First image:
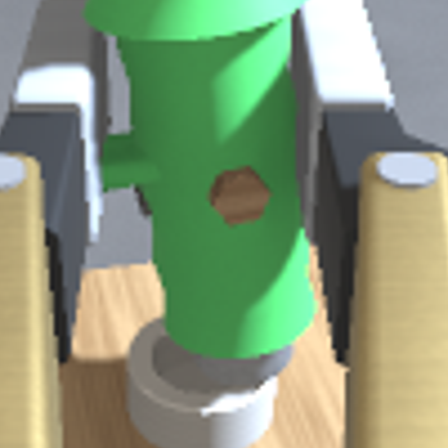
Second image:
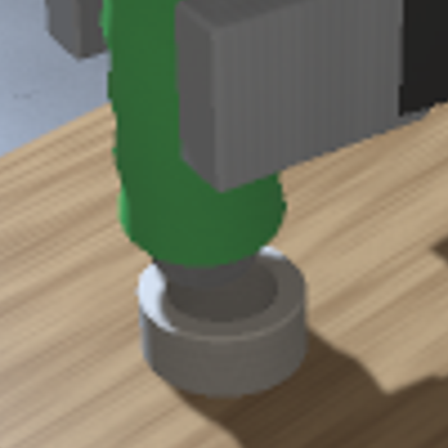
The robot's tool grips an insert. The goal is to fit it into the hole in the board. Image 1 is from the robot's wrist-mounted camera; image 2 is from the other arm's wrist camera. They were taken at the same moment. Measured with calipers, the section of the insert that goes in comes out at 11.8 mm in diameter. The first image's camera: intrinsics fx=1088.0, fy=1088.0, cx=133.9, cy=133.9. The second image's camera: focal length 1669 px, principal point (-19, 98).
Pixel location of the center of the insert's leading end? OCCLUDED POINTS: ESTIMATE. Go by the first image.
(244, 355)
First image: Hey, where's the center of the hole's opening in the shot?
(201, 355)
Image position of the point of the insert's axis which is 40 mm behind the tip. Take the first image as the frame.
(205, 49)
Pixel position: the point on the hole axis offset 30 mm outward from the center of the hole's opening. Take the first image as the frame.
(205, 146)
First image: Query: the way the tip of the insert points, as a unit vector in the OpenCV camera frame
[0.15, 0.88, 0.45]
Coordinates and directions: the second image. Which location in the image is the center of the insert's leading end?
(203, 251)
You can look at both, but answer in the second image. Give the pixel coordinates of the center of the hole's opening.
(221, 285)
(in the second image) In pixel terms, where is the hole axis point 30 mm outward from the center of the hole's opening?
(211, 43)
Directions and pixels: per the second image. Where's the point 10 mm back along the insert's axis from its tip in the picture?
(200, 185)
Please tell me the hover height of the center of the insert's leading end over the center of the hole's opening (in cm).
0.10 cm
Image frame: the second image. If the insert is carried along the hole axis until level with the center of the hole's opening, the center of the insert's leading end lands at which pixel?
(203, 259)
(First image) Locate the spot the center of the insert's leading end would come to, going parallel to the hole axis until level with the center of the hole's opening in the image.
(243, 361)
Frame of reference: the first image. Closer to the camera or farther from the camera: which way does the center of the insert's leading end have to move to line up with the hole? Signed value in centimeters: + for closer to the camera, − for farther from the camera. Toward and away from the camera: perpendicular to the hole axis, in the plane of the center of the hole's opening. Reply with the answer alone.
-0.06
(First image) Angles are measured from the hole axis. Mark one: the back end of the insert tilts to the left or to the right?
left
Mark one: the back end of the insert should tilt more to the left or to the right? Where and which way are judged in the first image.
right
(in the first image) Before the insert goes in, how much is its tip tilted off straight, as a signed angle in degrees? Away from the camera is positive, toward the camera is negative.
-4°
